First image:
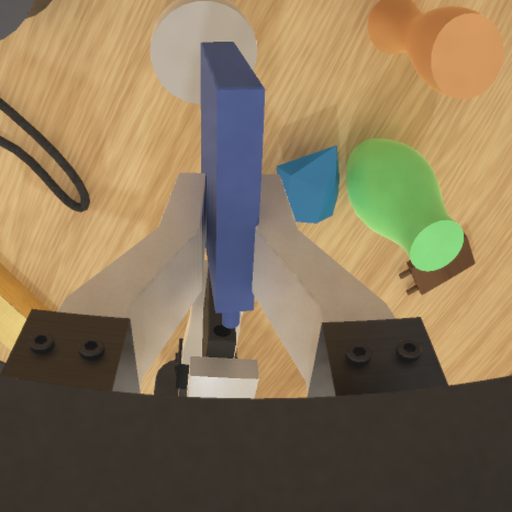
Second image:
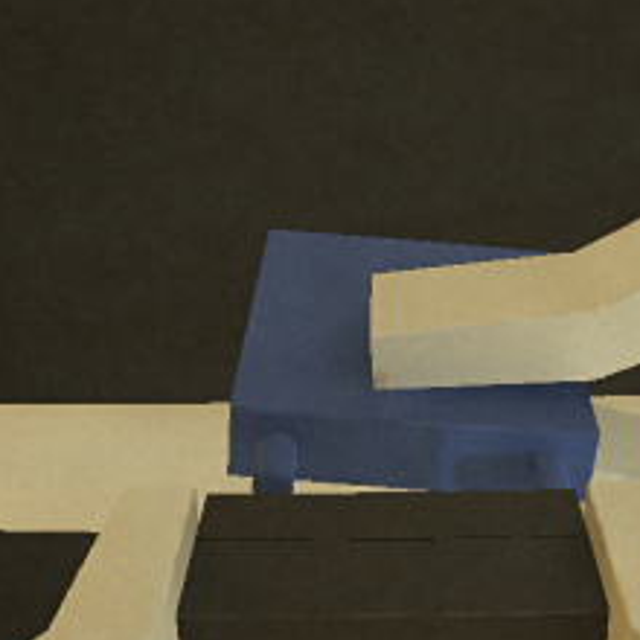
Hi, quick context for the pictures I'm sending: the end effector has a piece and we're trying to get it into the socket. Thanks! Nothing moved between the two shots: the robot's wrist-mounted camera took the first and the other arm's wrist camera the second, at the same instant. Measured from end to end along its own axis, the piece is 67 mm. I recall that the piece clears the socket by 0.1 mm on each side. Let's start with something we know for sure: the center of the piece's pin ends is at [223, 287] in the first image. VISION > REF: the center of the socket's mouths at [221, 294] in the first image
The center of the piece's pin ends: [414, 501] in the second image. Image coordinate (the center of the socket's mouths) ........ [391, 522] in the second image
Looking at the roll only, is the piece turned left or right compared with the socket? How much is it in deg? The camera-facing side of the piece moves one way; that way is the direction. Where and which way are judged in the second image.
6° right
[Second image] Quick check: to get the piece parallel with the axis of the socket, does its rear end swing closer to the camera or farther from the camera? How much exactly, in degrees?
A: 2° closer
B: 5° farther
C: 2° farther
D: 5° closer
B
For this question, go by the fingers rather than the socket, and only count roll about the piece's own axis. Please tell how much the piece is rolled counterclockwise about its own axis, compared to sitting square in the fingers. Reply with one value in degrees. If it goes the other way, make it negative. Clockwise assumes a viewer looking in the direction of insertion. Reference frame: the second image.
+8
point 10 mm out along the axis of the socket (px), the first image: [225, 268]
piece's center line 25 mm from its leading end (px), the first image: [225, 215]
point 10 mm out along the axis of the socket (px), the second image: [391, 480]
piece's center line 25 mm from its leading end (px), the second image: [410, 394]
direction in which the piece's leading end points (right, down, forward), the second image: [0.00, 0.44, -0.90]
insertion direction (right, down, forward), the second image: [0.01, 0.36, -0.93]
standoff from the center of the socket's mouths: 5 mm
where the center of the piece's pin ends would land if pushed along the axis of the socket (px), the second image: [415, 523]
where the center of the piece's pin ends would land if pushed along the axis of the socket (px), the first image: [222, 300]
